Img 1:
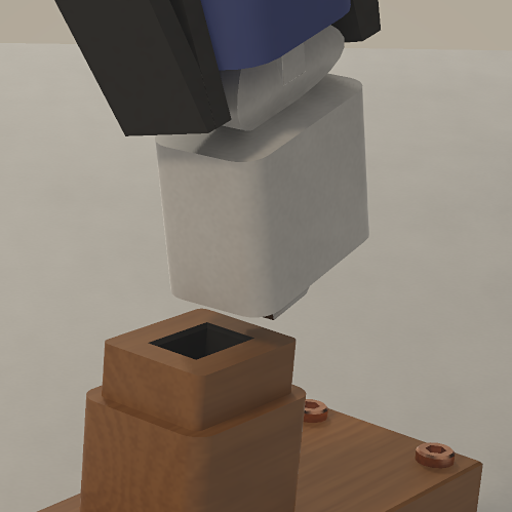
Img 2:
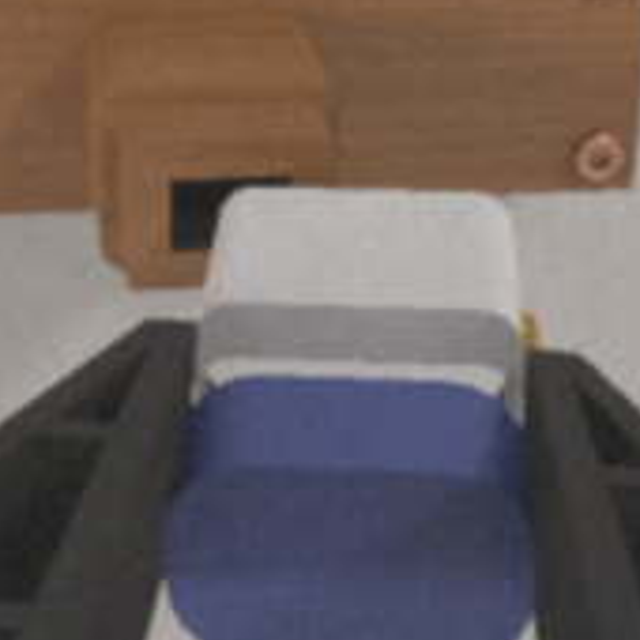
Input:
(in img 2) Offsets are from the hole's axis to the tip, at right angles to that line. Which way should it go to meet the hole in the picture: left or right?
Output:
Left
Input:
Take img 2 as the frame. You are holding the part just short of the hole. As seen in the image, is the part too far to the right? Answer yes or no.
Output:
Yes
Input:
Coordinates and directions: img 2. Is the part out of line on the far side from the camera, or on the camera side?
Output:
On the far side from the camera, 6.4 mm.
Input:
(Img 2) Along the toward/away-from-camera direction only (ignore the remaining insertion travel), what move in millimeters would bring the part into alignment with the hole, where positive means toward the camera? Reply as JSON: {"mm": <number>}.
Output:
{"mm": 6.4}
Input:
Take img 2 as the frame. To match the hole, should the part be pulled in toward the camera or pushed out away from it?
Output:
Pulled in
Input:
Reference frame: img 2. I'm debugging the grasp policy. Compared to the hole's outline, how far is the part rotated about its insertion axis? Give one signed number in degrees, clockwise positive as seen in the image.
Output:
-3°
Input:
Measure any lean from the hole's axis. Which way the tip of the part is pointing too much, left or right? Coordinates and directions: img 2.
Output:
It points too much to the right.
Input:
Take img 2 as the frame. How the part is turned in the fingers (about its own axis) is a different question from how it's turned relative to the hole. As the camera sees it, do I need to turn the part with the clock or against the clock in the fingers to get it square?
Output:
with
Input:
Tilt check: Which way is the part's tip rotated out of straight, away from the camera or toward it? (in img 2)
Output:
The tip is rotated 5° away from the camera.
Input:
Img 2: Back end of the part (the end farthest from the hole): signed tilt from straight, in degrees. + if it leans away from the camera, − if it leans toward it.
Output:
-5°
